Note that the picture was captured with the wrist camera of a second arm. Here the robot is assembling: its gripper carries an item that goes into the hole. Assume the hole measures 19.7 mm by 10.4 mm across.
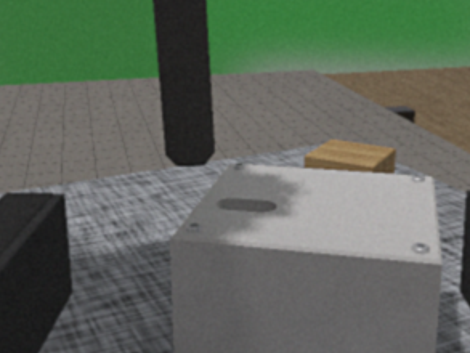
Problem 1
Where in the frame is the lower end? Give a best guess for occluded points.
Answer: (191, 164)
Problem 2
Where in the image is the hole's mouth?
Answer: (246, 204)
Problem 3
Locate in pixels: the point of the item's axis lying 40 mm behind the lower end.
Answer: (182, 41)
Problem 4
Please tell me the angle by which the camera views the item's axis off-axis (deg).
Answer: 69.5°
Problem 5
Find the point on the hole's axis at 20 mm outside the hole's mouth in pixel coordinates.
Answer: (245, 144)
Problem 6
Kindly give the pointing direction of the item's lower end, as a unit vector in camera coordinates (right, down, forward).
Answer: [0.04, 0.95, 0.31]
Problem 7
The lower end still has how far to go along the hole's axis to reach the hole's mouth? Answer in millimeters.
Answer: 11.0 mm
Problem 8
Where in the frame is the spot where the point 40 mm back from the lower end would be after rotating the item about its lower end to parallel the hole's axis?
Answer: (187, 40)
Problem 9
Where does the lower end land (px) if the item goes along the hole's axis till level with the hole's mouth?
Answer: (191, 196)
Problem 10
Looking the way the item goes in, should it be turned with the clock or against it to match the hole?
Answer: With it
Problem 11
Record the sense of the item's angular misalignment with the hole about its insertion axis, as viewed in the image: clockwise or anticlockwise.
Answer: anticlockwise
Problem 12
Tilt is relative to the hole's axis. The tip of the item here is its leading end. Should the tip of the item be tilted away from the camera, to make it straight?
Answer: No
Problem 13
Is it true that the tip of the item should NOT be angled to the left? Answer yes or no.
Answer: no
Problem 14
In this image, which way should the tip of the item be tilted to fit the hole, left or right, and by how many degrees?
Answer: Left, 2.2 degrees
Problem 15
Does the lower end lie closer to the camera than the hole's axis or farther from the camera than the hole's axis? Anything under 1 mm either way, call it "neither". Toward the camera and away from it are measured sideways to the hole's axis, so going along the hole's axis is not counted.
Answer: Farther
